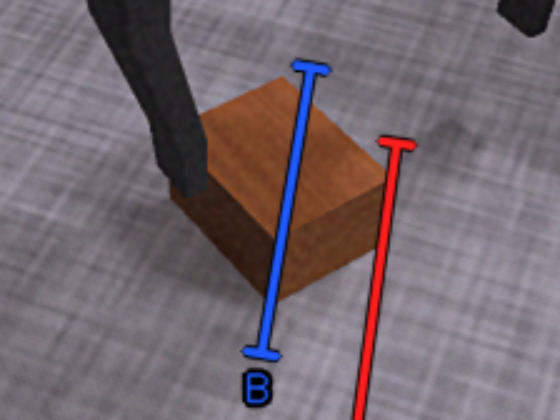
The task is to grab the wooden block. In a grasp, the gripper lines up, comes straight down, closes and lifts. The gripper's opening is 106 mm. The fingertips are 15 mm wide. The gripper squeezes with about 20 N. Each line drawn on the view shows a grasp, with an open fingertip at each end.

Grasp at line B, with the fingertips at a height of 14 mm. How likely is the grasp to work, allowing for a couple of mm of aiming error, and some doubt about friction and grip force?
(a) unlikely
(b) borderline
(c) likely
c
